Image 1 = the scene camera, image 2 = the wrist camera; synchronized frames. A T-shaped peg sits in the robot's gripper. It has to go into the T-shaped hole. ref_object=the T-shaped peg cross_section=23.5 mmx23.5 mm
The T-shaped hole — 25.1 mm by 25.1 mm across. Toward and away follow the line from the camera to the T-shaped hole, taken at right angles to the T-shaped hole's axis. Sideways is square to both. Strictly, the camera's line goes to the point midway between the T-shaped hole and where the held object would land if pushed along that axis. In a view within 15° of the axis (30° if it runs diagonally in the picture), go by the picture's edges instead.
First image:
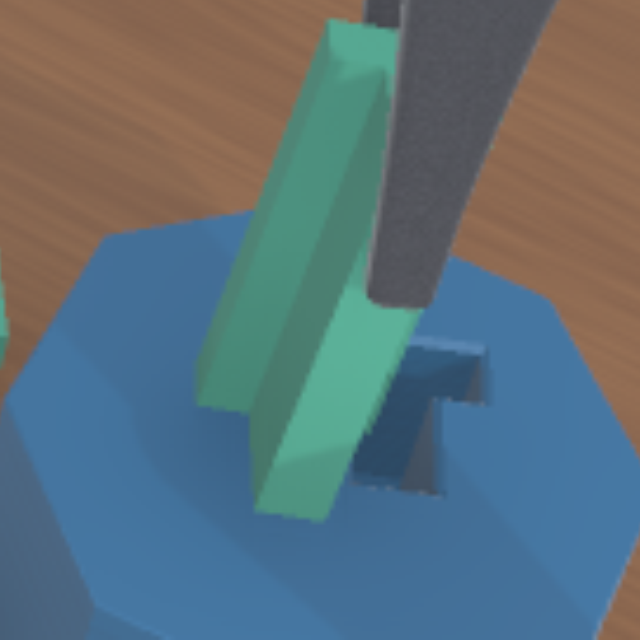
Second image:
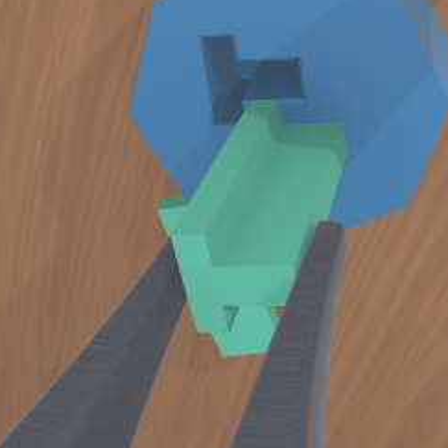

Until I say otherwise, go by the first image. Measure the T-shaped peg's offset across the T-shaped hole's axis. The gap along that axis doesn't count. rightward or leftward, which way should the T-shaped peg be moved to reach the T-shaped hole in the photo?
rightward
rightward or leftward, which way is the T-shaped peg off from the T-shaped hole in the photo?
leftward
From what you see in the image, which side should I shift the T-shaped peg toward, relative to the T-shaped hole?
The right
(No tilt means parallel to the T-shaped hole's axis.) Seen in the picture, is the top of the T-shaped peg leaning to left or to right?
right
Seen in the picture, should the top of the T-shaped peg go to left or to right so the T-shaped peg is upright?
left
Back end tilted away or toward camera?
away
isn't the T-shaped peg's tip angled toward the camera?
yes
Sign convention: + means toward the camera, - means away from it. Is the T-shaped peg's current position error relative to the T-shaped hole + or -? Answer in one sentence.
The error is +.
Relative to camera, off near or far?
Near
